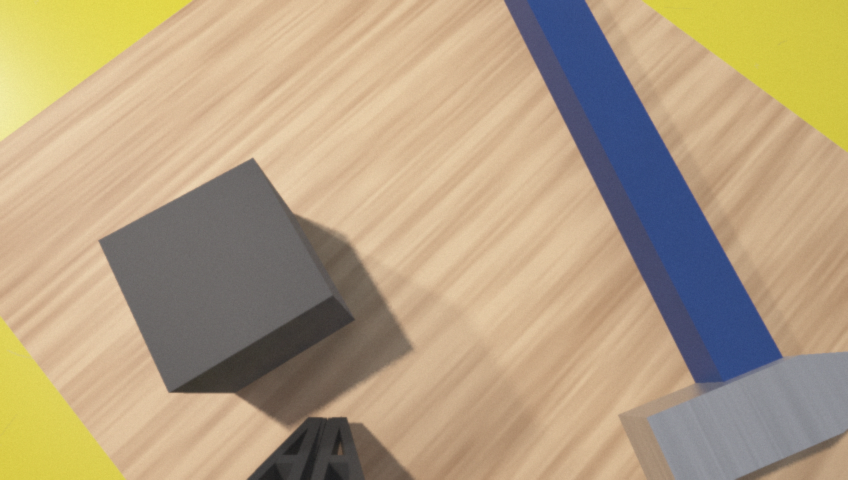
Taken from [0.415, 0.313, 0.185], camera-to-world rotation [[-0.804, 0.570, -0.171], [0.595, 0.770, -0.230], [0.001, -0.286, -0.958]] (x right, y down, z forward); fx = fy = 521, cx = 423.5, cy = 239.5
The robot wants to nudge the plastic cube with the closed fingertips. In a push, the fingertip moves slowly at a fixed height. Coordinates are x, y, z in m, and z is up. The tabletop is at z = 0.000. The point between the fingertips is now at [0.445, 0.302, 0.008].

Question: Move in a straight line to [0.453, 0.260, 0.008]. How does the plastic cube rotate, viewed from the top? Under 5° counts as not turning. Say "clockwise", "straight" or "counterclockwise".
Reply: clockwise

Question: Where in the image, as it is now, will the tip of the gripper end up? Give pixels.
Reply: [238, 333]
